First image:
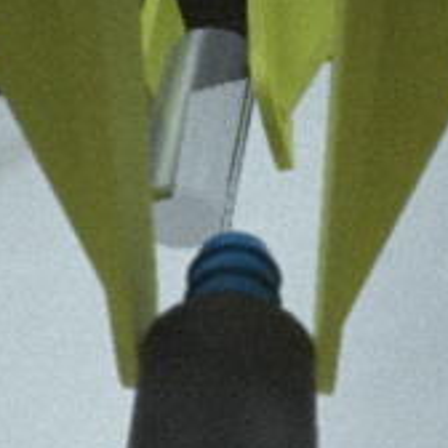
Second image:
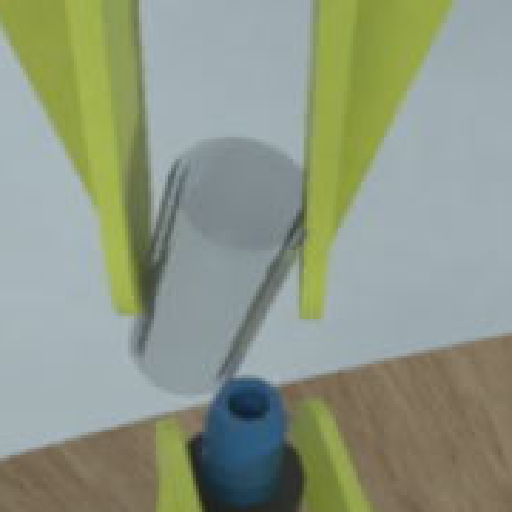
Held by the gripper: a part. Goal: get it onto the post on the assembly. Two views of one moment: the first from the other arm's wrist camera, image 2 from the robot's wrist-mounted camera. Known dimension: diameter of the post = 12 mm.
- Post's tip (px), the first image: [235, 259]
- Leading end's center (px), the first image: [178, 220]
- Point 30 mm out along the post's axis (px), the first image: [244, 141]
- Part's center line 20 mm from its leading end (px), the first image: [200, 120]
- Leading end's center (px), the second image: [186, 344]
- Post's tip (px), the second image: [248, 403]
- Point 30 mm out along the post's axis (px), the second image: [266, 246]
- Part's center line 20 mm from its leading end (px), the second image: [215, 266]
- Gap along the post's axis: 11.8 mm
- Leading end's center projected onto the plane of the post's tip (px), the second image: [185, 399]
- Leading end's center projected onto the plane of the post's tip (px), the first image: [170, 272]
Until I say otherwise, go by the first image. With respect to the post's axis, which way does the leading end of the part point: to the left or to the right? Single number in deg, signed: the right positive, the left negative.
-3.4
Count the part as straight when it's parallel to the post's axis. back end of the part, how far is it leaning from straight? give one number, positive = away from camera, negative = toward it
-16.3°
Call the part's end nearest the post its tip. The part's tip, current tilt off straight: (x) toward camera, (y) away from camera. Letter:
y
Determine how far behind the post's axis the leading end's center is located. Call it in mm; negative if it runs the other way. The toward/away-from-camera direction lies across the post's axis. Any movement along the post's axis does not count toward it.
3.2
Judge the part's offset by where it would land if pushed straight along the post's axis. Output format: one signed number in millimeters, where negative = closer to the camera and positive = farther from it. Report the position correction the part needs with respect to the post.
-3.2
